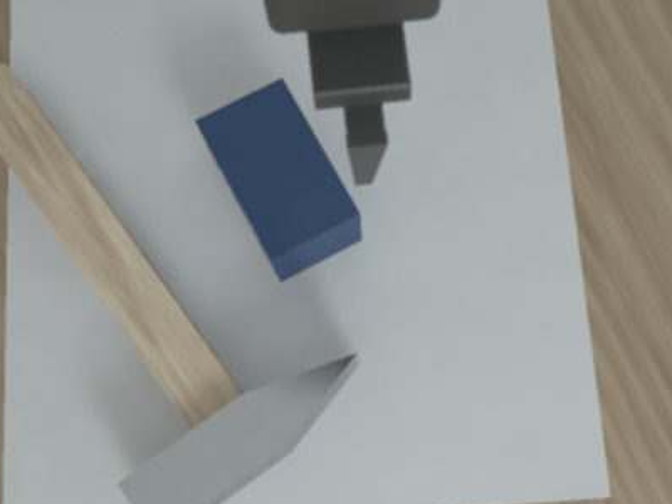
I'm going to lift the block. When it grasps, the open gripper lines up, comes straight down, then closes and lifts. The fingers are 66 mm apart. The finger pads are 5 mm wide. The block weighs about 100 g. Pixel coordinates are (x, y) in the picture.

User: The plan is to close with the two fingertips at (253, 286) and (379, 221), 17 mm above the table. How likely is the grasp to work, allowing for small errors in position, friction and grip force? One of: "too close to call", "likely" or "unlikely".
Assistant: too close to call
